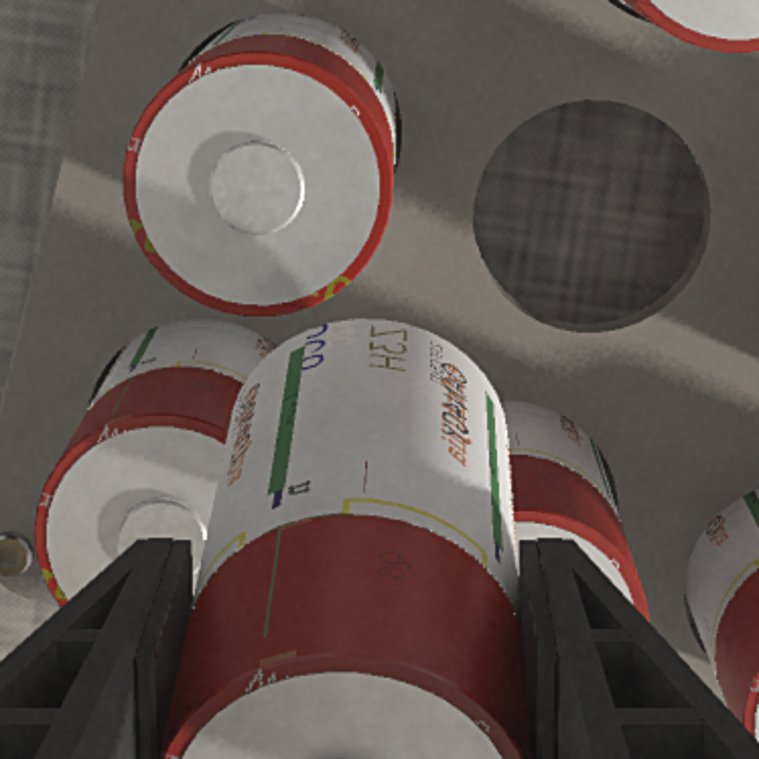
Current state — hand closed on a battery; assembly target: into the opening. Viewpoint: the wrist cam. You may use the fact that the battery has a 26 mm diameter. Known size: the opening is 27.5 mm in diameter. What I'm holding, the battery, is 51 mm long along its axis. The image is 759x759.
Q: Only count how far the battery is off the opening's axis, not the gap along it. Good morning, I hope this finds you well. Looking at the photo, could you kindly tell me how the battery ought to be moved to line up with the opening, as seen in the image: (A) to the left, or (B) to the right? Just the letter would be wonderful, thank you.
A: B

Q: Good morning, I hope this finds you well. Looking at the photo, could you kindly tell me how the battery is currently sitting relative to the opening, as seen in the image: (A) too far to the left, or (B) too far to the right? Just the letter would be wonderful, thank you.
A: A

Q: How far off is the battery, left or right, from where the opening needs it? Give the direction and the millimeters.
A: 25.0 mm left

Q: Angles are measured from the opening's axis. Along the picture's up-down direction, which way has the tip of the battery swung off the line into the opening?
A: Upward

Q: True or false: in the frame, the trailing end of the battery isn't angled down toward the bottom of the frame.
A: False

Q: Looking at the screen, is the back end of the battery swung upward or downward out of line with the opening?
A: downward

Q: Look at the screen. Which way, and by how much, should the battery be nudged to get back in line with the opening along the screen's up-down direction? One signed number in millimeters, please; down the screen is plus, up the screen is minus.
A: -12.7 mm

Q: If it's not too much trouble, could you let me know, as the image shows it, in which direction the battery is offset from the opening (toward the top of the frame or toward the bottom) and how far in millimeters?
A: Toward the bottom of the frame, 12.7 mm

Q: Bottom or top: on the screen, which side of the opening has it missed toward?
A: bottom
